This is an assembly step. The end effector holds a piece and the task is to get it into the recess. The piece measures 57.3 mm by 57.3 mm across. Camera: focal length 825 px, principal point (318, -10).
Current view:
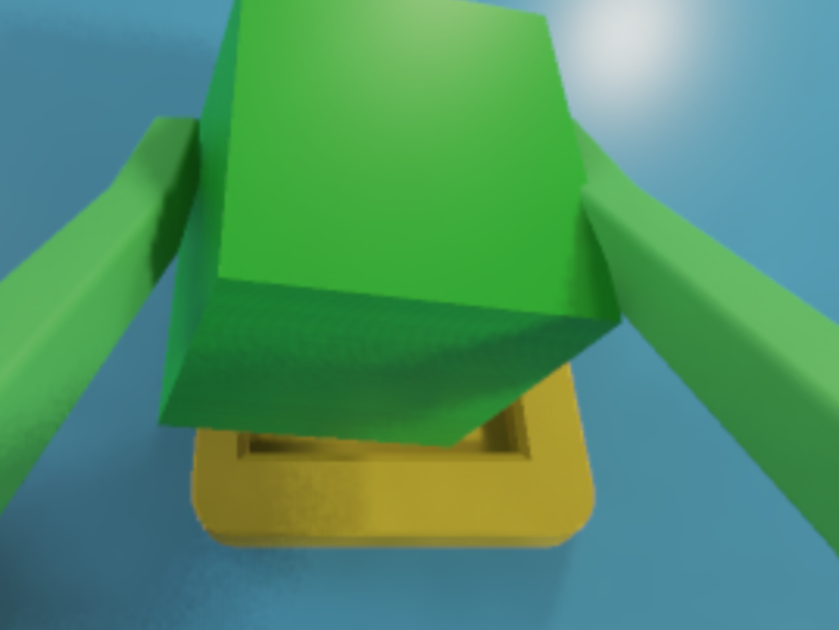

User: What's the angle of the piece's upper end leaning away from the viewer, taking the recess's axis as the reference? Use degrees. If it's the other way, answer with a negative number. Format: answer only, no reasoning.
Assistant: 2

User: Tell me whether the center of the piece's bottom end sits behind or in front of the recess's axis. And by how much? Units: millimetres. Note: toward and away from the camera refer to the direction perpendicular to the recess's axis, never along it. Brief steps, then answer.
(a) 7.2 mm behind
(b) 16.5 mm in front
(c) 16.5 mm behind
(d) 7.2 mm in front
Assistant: Leading end at (309, 289), recess at (376, 313)
Gap along the axis ≈ 28.4 mm
Pushed straight in, it lands at (310, 337)
Its miss has a component of 30.1 px toward the viewer
Scale that way ≈ 4.19 px/mm
Offset = 30.1 / 4.19 = 7.2 mm
Answer: d

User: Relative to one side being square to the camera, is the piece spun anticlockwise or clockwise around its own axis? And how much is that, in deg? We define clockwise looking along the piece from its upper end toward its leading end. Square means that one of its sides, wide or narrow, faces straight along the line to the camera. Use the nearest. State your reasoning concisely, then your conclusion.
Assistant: Across its leading end, its midline runs from (175, 274) to (436, 302)
Square to the camera, that would run from (200, 213) to (425, 369)
So it's rolled about 30° anticlockwise
Answer: Anticlockwise, 30 deg

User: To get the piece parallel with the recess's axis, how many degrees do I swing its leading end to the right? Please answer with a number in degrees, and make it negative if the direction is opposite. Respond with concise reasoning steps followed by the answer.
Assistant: Leading end at (309, 289)
50 mm back along its center line: (383, 170)
If it were straight, that would be at (307, 167)
The difference has a component of 75.4 px to the right
At about 5.91 px/mm, that's 75.4 / 5.91 = 12.8 mm
Its upper end leans asin(12.8 / 50) = 15° that way, so its leading end points to the left
Answer: 15

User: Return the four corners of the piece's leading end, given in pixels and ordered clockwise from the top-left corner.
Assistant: (190, 154), (424, 186), (450, 447), (157, 425)

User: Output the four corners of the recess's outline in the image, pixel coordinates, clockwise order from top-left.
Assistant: (259, 201), (483, 201), (521, 451), (246, 451)

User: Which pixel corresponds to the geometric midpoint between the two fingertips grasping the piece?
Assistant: (364, 148)

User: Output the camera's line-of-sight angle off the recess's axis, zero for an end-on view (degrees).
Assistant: 22 deg

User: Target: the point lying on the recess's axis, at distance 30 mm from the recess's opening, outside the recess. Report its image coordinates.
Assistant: (384, 259)

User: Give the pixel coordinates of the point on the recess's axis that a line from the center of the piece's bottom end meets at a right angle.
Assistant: (383, 262)
